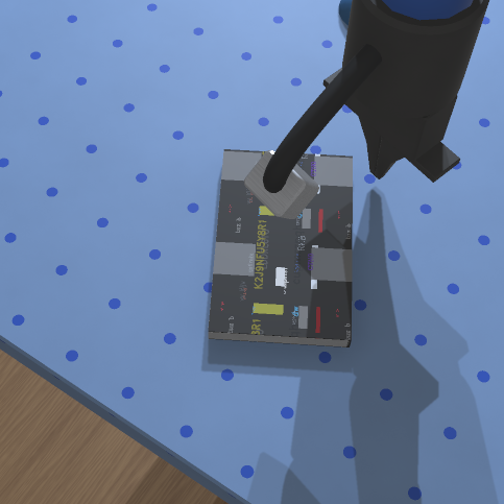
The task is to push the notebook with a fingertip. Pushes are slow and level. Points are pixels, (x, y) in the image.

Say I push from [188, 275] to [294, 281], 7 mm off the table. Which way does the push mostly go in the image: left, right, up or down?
right

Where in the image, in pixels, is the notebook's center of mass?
[283, 243]

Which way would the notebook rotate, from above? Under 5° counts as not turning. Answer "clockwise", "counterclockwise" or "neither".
counterclockwise
